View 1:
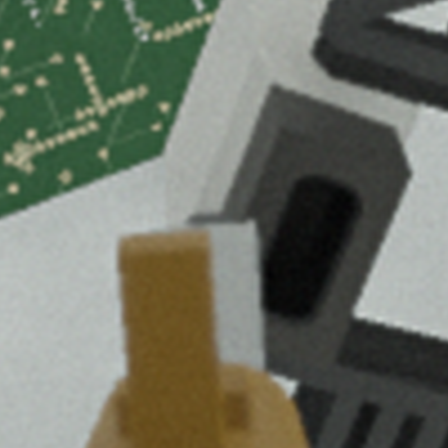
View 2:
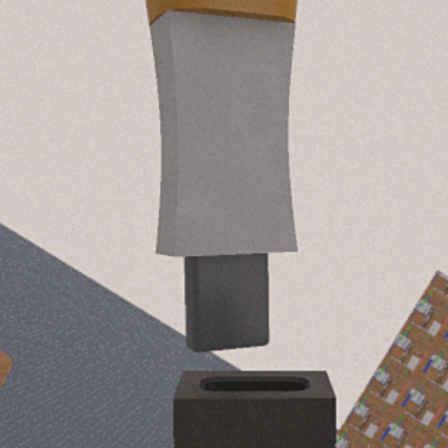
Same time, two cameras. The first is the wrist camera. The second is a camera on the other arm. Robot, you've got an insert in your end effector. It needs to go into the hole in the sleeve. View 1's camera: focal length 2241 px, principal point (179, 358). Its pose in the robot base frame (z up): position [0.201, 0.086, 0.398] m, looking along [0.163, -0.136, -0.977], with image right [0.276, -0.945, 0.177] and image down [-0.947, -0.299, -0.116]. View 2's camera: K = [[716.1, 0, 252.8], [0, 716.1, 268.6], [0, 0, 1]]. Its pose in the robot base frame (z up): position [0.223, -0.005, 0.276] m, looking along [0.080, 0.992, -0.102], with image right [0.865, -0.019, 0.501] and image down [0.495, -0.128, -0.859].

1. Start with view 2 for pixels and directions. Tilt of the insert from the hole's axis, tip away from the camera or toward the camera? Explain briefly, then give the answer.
Tip at (228, 346)
30 mm back along its center line: (222, 45)
If it were straight, that would be at (226, 43)
The difference has a component of 2.4 px away from the camera
At about 1.89 px/mm, that's 2.4 / 1.89 = 1.3 mm
Its back end leans asin(1.3 / 30) = 2° that way, so its tip points toward the camera
So: toward
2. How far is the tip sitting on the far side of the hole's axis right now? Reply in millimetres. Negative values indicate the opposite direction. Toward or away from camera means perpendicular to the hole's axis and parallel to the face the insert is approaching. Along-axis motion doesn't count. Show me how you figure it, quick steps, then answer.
View 2: tip at (228, 346), hole at (254, 383)
View 1: tip at (212, 274), hole at (304, 252)
Let g be the gap along the axis, d the offset away from view 2's camera, and s the offset to the right in view 2
s ≈ -2.6 mm
In view 2 it looks 3.7 mm out along the axis: 0.96 g + 0.28 d + 0.01 s = 3.7
In view 1 it looks -6.0 mm across the axis (right is positive): -0.86 d + 0.52 s = -6.0
Solving: g = 2.3 mm, d = 5.4 mm
So: 5.4
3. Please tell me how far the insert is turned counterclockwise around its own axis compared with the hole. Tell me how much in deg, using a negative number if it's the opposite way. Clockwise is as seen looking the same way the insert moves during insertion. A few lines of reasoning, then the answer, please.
Across its tip, its midline runs from (190, 350) to (264, 343)
Matched to the hole, that would run from (188, 347) to (267, 346)
So it's rolled about 24° counterclockwise
So: 24
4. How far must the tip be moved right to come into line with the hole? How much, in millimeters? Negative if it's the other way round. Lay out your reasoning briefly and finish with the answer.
Tip at (228, 346), hole at (254, 383)
Gap along the axis ≈ 2.3 mm
Pushed straight in, it lands at (228, 368)
Its miss has a component of 26.2 px left
Scale that way ≈ 10.14 px/mm
Offset = 26.2 / 10.14 = 2.6 mm
So: 2.6
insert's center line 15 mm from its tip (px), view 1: (208, 363)
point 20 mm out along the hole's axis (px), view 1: (328, 371)
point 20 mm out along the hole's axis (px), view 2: (254, 171)
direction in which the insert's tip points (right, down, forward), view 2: [0.01, 1.00, 0.09]
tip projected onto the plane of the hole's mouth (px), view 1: (211, 262)
